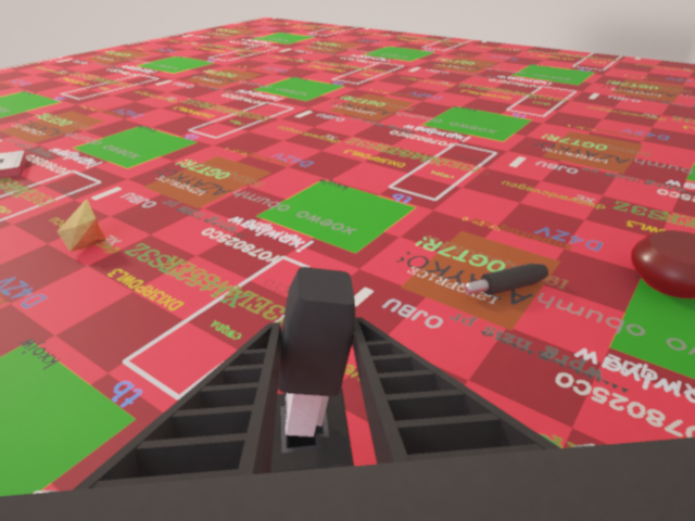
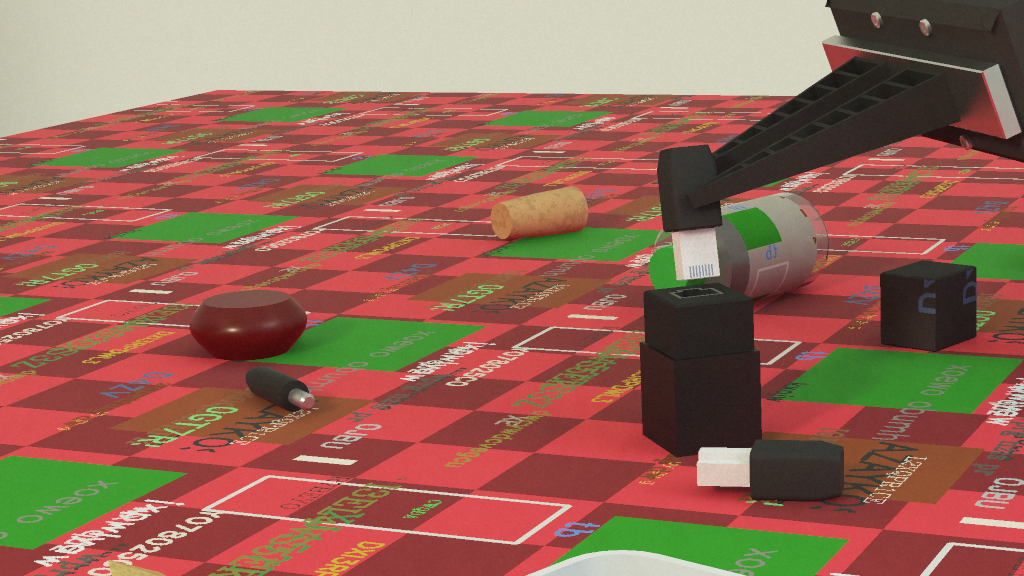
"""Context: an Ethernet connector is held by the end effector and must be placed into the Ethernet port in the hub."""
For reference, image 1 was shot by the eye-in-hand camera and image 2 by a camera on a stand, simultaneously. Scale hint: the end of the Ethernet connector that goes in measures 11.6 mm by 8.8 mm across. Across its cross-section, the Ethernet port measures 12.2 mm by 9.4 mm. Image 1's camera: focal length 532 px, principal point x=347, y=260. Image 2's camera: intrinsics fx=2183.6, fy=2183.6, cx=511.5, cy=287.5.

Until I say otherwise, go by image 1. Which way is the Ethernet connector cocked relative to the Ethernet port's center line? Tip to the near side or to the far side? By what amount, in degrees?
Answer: Near side, 0.1 degrees
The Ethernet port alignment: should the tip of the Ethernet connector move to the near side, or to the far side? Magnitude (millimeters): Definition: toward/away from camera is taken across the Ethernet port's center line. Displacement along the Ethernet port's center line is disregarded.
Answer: Far side, 1 mm
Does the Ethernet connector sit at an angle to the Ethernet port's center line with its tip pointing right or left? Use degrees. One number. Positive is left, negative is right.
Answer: 11.6
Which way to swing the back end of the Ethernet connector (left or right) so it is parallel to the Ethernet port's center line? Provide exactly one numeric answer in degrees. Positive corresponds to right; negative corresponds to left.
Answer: -11.6
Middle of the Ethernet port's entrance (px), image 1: x=300, y=426
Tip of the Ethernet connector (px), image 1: x=299, y=417
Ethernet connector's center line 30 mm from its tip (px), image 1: x=318, y=321
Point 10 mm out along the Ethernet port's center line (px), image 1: x=297, y=399
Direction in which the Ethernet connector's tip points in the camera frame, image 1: [-0.19, 0.84, 0.51]
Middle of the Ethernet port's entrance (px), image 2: x=696, y=293
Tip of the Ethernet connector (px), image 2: x=698, y=278
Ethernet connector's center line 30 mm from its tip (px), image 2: x=687, y=180
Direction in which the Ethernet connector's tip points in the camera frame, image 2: [0.11, 0.99, 0.01]
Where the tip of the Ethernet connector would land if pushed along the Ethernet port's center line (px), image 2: x=698, y=293
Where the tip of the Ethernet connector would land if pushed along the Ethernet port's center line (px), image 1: x=300, y=429
